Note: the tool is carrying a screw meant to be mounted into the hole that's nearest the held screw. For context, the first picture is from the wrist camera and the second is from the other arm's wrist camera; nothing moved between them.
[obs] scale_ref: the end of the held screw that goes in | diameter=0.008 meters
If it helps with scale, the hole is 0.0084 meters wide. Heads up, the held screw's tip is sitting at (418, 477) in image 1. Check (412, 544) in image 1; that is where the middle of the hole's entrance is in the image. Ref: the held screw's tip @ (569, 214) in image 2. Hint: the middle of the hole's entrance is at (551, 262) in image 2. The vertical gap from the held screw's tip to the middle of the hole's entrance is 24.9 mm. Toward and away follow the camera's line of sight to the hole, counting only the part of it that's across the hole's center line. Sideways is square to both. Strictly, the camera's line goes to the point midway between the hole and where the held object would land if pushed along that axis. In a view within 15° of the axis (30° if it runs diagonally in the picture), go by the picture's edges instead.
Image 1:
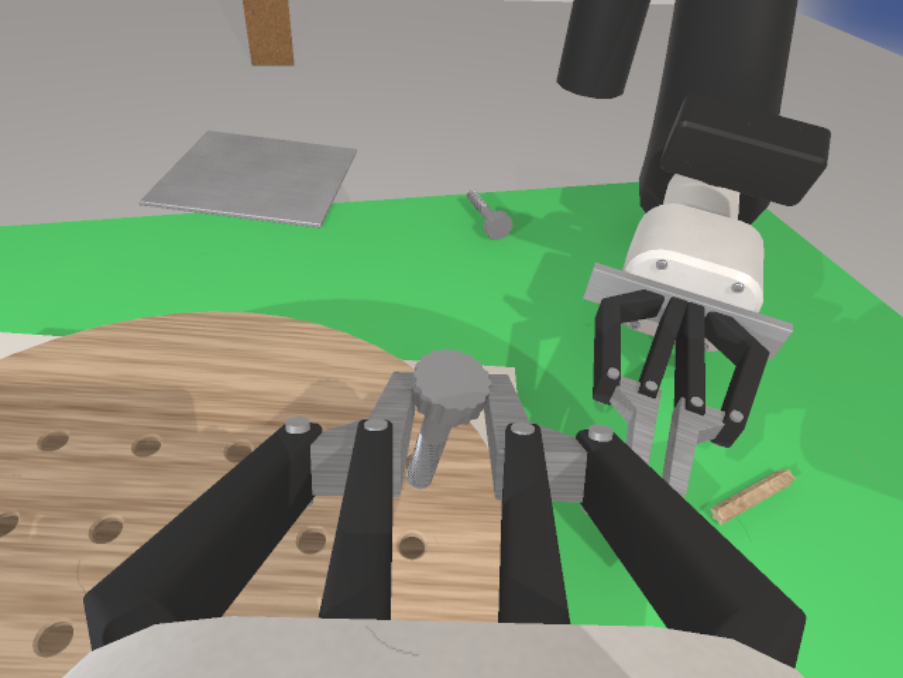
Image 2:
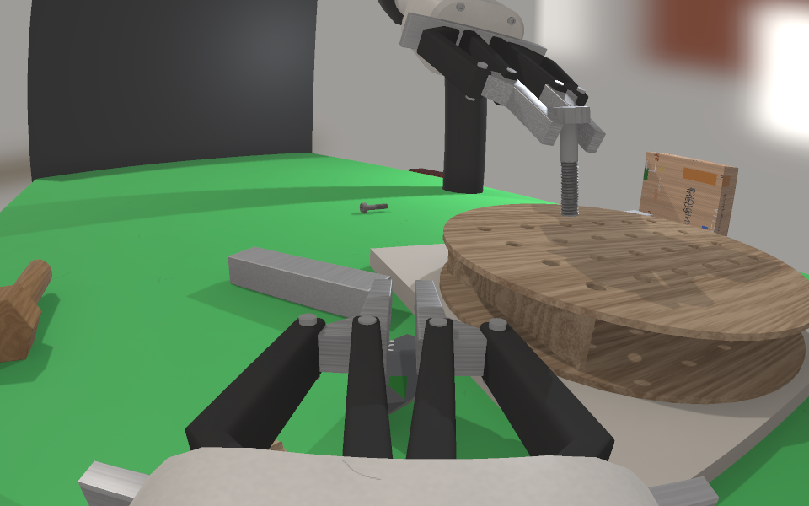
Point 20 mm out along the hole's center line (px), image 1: (415, 511)
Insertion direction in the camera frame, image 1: [-0.09, 0.72, 0.68]
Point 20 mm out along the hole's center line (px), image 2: (557, 220)
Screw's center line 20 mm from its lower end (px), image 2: (569, 169)
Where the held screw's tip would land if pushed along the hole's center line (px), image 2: (561, 268)
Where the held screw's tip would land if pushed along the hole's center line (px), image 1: (415, 520)
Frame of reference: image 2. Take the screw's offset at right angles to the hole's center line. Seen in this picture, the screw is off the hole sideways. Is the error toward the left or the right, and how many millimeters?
Toward the right, 5.3 mm
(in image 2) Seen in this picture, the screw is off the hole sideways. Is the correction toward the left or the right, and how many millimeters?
Toward the left, 5.3 mm
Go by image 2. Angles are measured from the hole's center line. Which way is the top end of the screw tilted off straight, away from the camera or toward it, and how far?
Toward the camera, 3.7 degrees
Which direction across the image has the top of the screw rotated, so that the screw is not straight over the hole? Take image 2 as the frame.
Left
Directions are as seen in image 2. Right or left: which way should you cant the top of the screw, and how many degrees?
Right, 6.9 degrees
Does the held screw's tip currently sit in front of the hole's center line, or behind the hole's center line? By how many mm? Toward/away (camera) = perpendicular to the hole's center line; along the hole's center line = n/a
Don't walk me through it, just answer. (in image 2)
6.5 mm in front
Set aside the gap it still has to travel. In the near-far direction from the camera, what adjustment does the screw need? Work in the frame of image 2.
Move it farther from the camera.
